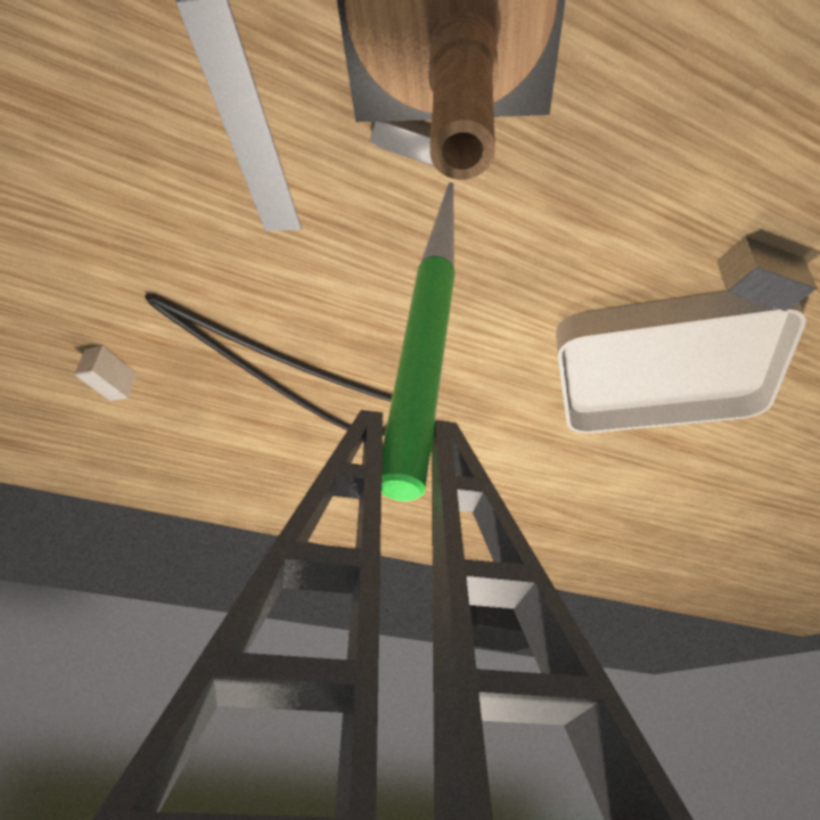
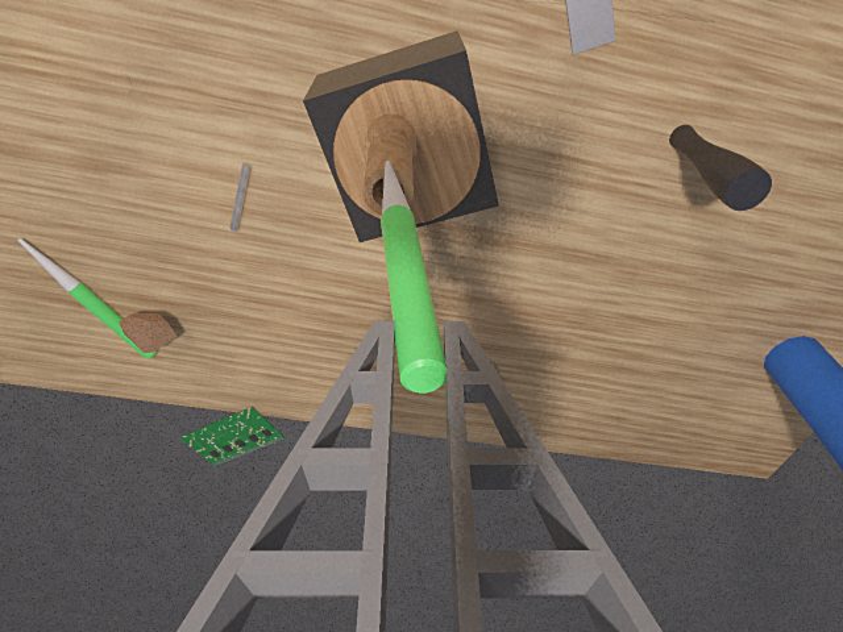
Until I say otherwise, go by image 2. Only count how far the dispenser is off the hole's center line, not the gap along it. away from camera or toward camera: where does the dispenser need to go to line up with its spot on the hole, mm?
away from camera, 11.8 mm
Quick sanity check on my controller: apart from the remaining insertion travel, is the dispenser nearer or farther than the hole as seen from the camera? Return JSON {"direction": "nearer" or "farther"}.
{"direction": "nearer"}
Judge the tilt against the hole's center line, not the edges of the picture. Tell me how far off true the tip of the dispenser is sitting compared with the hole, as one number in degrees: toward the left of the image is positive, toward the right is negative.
6°
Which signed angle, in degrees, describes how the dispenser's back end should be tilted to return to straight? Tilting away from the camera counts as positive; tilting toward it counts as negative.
-3°
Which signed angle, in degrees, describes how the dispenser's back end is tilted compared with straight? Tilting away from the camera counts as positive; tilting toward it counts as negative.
+3°
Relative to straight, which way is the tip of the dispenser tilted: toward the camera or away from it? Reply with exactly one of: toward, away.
toward
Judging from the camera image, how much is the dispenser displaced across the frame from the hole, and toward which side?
0.8 mm toward the left
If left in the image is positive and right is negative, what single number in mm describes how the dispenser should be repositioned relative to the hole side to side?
-0.8 mm
